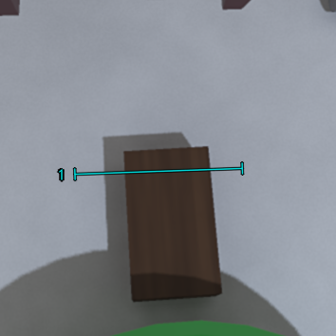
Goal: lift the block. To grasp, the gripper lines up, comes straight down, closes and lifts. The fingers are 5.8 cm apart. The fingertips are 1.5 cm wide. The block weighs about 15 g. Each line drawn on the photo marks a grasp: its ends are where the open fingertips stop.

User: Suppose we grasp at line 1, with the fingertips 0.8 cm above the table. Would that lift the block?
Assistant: Yes.
